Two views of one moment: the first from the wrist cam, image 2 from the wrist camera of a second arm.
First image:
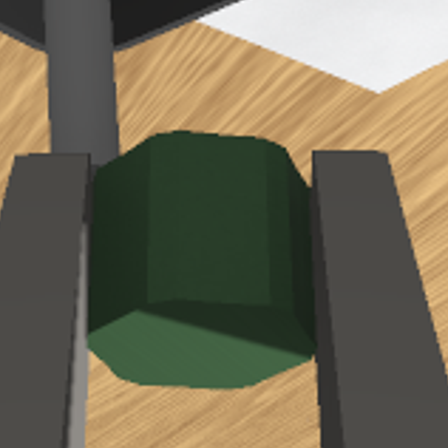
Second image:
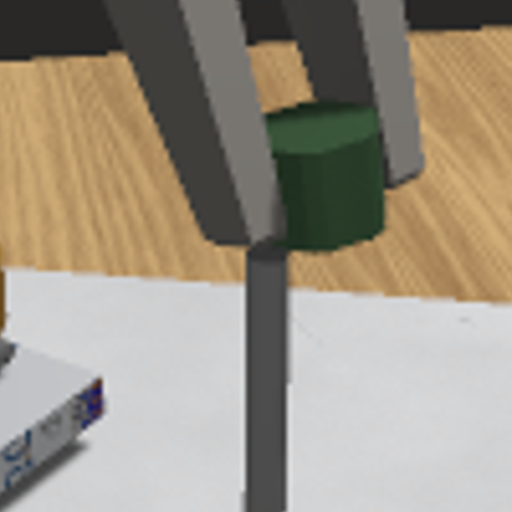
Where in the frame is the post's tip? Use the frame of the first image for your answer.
[86, 179]
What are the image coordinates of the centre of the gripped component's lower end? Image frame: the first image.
[201, 182]
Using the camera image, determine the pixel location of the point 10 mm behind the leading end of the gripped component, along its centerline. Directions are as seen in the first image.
[202, 297]
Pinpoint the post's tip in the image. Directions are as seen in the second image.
[268, 253]
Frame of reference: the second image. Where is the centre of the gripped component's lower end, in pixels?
[324, 225]
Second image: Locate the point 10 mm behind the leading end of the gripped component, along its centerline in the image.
[315, 155]
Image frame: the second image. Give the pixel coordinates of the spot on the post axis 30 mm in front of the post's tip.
[271, 33]
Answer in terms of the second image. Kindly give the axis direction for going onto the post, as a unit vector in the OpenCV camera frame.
[-0.02, 0.86, 0.51]
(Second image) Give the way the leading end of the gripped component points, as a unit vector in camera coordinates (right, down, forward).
[0.11, 0.87, 0.49]
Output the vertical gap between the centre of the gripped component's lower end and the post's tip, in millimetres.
1 mm
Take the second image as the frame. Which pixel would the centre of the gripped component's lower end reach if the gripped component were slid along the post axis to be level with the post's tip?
[323, 233]
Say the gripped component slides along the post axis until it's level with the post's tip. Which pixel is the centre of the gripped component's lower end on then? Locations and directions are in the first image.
[200, 168]
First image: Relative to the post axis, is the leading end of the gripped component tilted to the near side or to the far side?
Far side
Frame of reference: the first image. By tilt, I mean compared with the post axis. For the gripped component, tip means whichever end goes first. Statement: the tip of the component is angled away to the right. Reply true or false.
true
